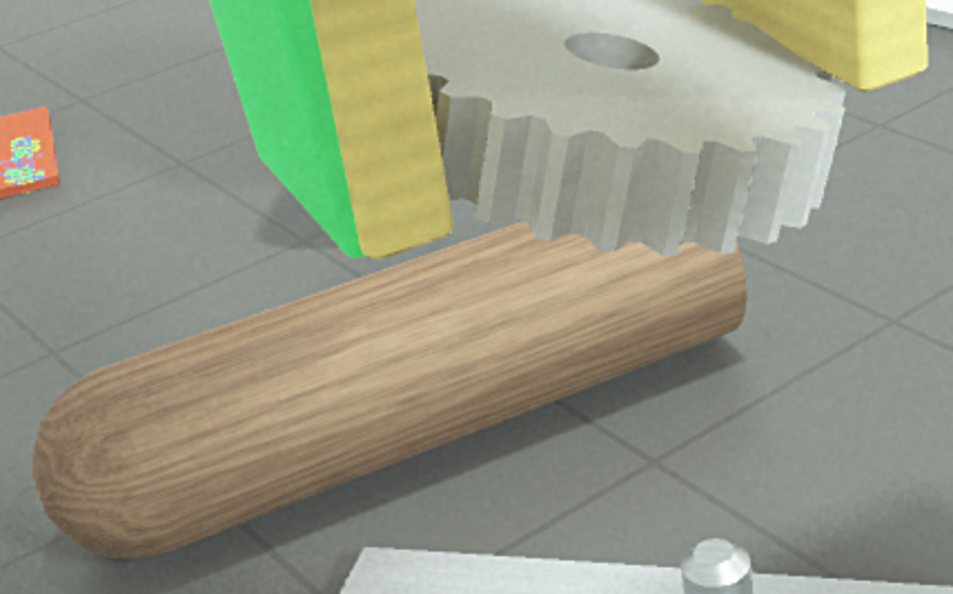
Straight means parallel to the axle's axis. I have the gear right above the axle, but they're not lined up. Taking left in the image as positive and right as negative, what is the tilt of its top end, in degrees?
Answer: -16°

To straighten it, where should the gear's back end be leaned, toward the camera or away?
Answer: It should be leaned toward the camera.

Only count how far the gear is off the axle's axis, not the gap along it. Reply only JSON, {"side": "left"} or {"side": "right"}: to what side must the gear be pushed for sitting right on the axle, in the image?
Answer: {"side": "right"}

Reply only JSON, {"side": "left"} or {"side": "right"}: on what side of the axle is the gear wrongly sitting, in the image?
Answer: {"side": "left"}

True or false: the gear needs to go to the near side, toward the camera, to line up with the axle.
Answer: True
